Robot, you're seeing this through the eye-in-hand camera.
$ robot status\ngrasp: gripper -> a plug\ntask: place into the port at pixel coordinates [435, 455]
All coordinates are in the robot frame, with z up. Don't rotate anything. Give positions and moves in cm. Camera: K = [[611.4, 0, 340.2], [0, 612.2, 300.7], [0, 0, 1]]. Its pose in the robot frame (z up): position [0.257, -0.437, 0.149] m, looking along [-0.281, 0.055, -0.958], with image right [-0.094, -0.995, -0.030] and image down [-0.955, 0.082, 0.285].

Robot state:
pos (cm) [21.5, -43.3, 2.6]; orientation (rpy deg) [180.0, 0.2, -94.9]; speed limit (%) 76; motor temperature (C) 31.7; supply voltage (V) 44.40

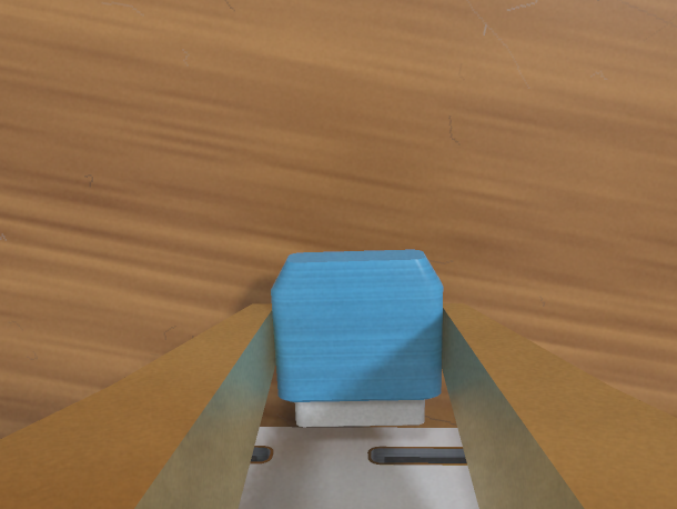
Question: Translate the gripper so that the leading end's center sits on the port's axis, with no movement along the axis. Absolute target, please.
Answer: [21.4, -44.9, 2.6]
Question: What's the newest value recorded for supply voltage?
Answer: 44.40 V
